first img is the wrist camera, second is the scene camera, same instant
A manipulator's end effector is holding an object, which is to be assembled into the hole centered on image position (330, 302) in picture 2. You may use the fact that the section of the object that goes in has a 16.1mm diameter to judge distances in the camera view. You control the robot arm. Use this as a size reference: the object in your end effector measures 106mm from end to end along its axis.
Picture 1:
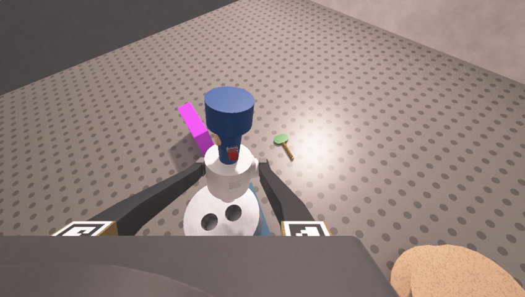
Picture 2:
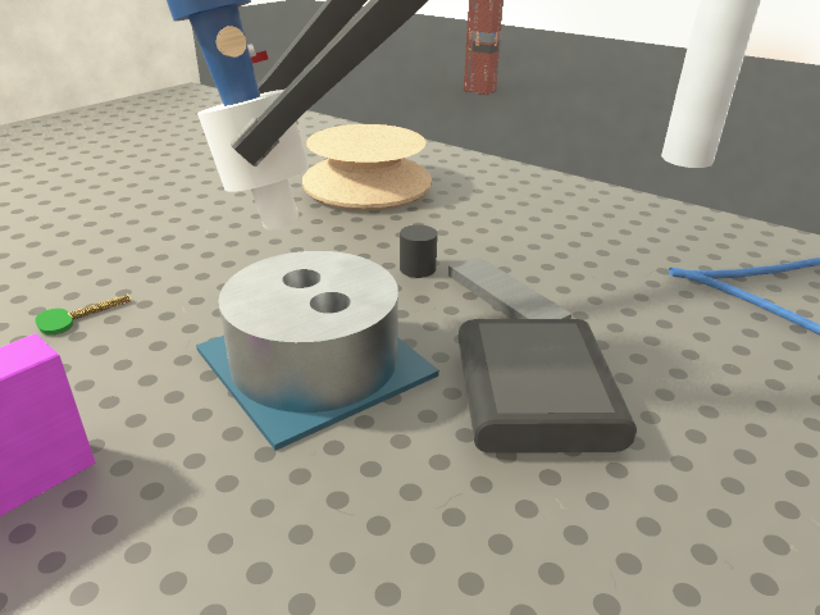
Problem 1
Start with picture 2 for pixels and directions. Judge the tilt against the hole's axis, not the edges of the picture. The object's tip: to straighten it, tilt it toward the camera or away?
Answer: Away, by 10°.
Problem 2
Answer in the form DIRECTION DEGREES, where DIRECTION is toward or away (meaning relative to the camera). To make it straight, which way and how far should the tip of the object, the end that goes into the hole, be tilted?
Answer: away 10
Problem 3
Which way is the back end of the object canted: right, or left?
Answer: It's canted left.
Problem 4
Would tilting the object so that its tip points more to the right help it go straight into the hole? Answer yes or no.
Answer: no
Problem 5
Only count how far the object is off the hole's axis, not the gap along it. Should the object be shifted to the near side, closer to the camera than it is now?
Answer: Yes
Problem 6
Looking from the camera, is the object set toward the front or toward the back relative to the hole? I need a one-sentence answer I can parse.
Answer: It is set toward the back.
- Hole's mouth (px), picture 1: (209, 221)
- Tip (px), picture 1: (228, 195)
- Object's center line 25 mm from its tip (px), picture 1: (228, 179)
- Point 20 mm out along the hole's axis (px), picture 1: (203, 215)
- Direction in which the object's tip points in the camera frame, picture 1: [-0.12, 0.72, 0.68]
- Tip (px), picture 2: (282, 223)
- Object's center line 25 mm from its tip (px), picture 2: (264, 168)
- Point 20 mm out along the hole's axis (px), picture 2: (327, 262)
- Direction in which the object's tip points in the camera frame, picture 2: [0.23, 0.89, 0.40]
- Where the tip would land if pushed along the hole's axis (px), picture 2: (287, 280)
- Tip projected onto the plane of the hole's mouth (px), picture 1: (234, 206)
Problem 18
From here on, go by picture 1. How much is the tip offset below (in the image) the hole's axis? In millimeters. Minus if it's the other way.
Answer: -15
